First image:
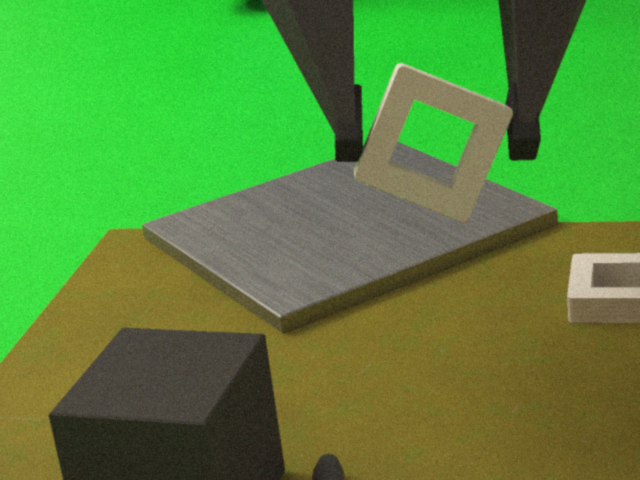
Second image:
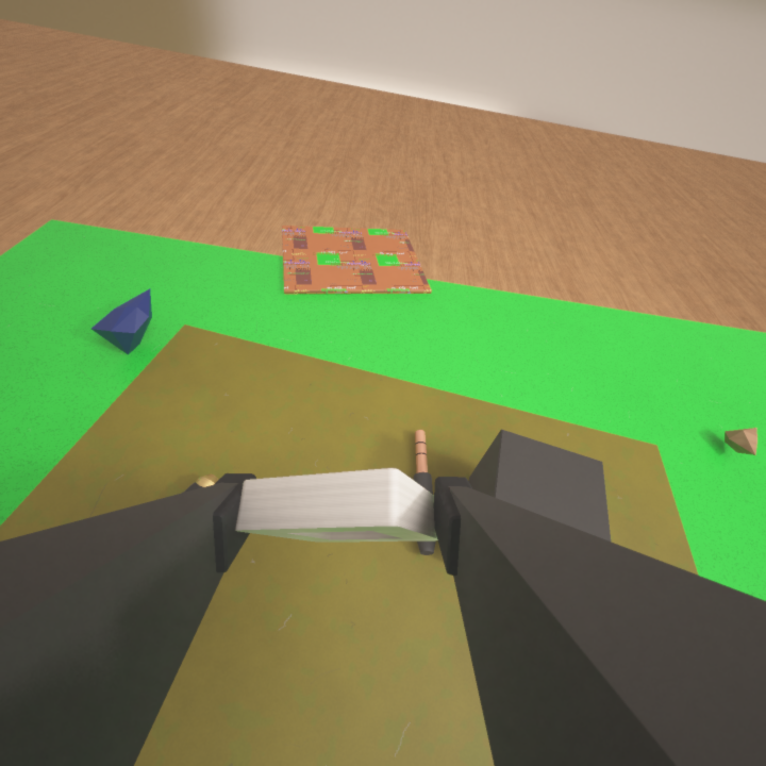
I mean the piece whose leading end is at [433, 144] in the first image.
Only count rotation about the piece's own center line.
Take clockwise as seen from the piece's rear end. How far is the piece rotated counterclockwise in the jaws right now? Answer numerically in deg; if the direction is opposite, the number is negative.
22
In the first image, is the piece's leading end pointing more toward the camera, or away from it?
toward
